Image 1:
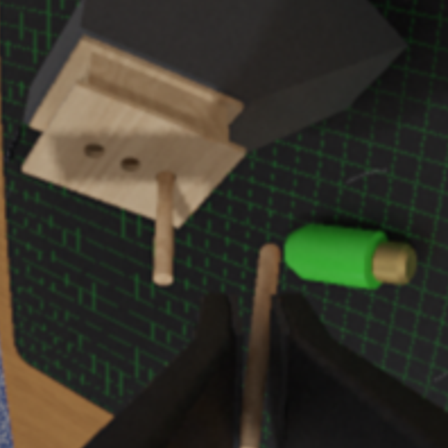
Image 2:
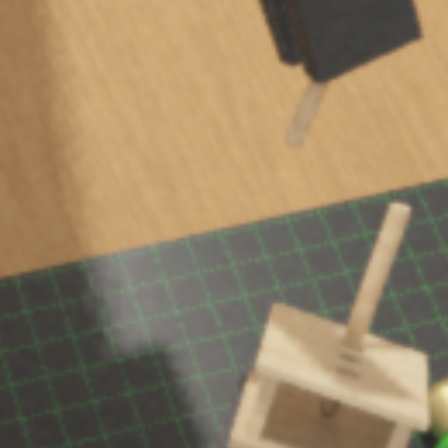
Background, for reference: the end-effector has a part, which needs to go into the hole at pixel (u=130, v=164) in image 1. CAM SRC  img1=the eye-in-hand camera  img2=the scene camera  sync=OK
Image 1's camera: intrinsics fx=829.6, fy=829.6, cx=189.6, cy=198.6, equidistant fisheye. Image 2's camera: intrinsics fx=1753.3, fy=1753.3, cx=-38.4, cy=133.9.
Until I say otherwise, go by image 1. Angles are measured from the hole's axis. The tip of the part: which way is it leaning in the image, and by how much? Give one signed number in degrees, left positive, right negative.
-8°
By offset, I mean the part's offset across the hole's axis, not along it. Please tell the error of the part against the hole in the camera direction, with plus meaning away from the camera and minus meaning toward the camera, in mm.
-9.8 mm
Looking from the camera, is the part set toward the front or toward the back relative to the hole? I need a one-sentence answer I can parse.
It is set toward the front.
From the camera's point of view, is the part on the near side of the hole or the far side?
The near side.
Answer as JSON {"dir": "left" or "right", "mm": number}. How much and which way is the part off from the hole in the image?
{"dir": "right", "mm": 31.5}
